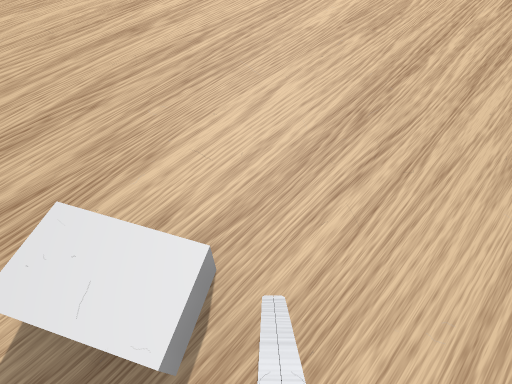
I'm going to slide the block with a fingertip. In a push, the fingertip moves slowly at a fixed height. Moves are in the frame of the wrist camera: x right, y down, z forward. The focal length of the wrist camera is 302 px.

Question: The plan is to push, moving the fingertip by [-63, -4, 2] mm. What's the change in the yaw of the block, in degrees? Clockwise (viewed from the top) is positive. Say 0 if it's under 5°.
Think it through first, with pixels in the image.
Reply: The push goes from [272, 300] to [142, 291].
In the image, it goes mostly left.
The center of mass is at [113, 284].
The push's line passes through the center of mass.
Pushing left, through the center of mass, slides it with almost no turn.
Answer: 0

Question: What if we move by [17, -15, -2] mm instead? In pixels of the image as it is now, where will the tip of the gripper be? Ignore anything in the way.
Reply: [308, 271]

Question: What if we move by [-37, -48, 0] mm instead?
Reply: [195, 201]

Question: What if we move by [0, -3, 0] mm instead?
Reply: [272, 294]
